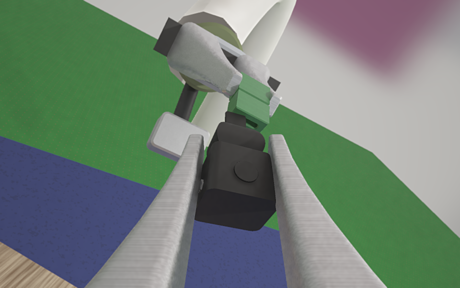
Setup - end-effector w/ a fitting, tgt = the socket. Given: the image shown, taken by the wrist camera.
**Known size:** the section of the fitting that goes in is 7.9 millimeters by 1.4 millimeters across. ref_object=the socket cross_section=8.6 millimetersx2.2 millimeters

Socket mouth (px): (247, 122)
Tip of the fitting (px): (235, 114)
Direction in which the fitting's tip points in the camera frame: [0.01, -0.74, 0.68]
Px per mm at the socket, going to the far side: 2.0
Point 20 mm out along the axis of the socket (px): (243, 162)

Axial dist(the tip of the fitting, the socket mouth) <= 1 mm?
Yes
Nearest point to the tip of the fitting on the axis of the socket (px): (247, 123)
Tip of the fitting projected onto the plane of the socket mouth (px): (235, 113)

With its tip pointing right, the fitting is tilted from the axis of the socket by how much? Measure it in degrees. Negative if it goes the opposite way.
-5

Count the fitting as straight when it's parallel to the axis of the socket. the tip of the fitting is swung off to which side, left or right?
left

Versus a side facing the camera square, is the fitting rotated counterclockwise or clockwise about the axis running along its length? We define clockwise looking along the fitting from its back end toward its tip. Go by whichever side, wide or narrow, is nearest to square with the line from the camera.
Clockwise

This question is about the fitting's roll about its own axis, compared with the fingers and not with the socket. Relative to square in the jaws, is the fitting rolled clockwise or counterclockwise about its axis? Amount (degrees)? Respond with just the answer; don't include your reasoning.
Clockwise, 20 degrees

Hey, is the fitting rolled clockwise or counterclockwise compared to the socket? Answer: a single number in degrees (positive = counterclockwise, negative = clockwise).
11

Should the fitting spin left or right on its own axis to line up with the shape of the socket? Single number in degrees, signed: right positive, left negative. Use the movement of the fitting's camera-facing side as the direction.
11

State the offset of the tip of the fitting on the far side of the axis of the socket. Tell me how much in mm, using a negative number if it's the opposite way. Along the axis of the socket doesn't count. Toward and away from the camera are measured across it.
-3.4

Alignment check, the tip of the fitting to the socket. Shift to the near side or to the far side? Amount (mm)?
Far side, 3.4 mm
